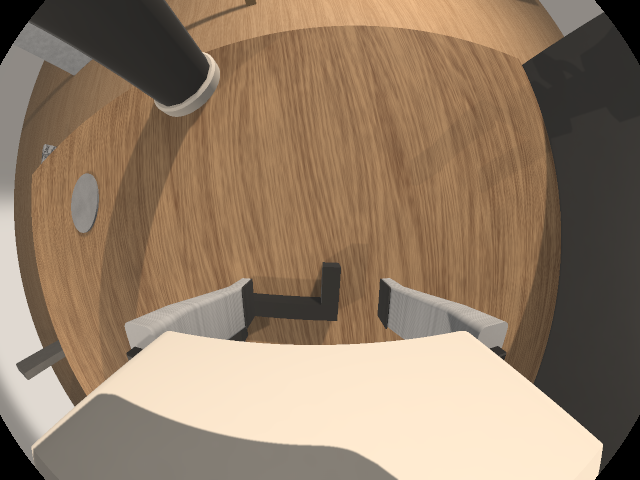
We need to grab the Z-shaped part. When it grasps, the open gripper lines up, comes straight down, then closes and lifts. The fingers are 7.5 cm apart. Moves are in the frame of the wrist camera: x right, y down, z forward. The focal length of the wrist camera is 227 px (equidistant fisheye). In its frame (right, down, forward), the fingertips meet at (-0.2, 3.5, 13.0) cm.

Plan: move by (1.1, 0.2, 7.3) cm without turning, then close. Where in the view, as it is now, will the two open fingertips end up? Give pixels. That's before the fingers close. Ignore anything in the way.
(288, 280) and (370, 279)

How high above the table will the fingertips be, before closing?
2.7 cm

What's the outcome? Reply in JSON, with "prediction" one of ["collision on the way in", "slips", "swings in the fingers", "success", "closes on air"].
{"prediction": "closes on air"}

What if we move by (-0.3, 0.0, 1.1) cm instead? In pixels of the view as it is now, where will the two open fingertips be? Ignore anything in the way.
(254, 293) and (370, 293)

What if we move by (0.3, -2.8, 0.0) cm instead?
(257, 250) and (384, 250)

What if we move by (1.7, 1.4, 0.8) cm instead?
(283, 316) and (398, 313)

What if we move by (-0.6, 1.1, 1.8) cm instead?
(253, 306) and (363, 307)

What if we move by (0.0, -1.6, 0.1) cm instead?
(253, 271) and (378, 271)

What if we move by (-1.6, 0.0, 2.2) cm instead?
(241, 288) and (348, 290)

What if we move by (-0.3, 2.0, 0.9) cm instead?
(255, 323) and (369, 323)

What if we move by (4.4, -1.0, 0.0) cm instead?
(328, 282) and (443, 278)
